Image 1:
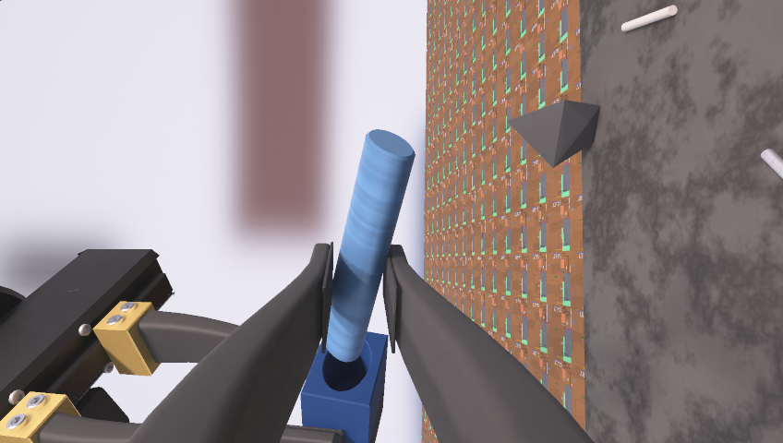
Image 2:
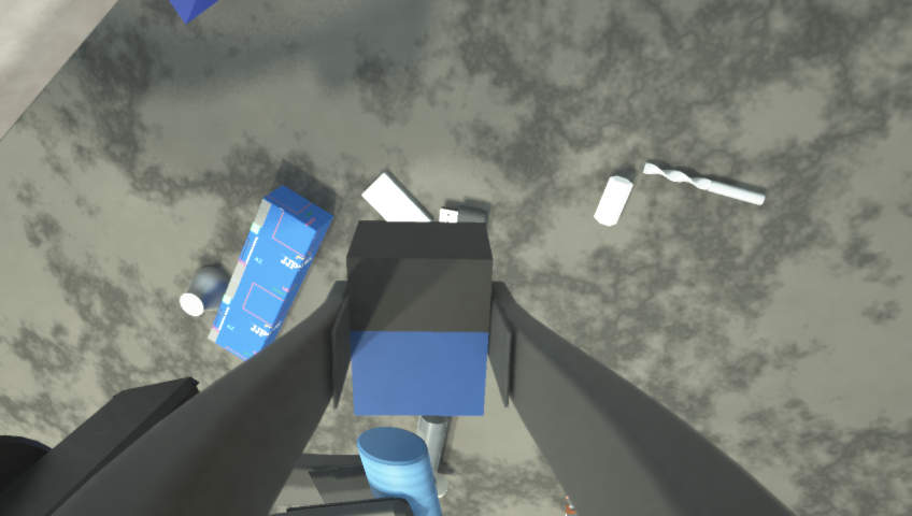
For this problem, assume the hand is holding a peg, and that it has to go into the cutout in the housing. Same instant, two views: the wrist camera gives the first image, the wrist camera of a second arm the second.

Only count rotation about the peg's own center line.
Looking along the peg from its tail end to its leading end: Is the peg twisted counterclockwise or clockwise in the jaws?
Counterclockwise
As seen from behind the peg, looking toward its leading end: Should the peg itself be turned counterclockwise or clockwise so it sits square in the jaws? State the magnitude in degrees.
11° clockwise
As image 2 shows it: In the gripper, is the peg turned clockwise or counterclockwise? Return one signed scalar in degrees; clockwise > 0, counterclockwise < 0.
11
